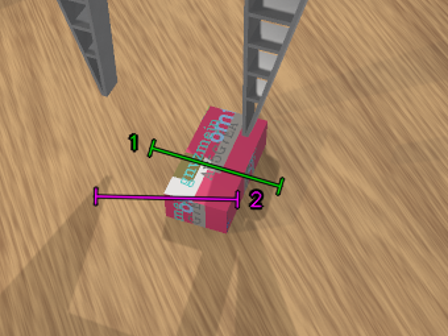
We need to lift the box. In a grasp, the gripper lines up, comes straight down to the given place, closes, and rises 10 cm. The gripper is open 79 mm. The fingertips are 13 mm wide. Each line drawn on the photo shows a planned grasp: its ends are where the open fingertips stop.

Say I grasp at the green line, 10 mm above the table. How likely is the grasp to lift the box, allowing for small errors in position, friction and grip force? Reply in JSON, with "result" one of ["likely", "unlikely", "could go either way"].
{"result": "likely"}
